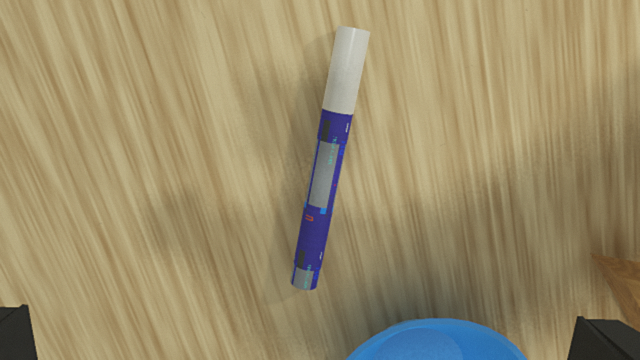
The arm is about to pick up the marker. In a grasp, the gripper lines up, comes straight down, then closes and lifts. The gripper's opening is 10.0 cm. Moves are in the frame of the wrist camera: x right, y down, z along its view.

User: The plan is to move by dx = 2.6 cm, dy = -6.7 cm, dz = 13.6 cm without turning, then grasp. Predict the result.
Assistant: It slips out of the fingers as they lift.
